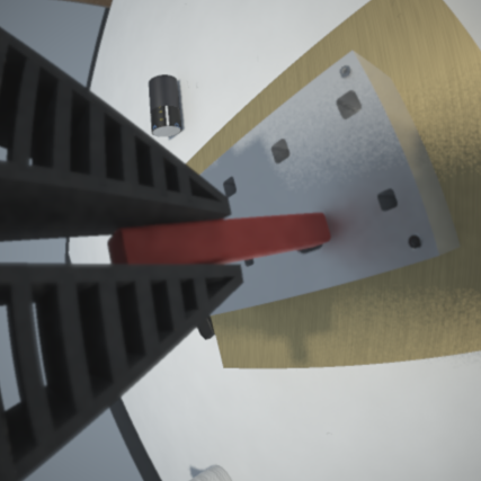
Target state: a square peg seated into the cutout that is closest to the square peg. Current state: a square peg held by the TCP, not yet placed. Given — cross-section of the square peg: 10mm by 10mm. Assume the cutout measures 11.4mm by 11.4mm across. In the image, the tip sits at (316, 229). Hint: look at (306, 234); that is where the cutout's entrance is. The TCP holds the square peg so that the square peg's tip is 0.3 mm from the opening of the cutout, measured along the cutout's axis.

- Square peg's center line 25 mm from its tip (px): (263, 236)
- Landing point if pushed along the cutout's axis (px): (317, 229)

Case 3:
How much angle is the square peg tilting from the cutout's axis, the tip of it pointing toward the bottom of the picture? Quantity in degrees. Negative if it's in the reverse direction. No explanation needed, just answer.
-2

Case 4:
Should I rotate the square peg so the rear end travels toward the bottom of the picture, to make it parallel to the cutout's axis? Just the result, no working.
No

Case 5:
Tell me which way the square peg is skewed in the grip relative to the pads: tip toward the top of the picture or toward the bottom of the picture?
Up

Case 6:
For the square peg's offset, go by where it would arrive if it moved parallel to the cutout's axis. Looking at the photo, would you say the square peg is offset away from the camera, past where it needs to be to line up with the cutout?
No

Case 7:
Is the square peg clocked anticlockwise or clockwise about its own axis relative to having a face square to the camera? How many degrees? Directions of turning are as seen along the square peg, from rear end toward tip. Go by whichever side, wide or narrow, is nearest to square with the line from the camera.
10 degrees anticlockwise
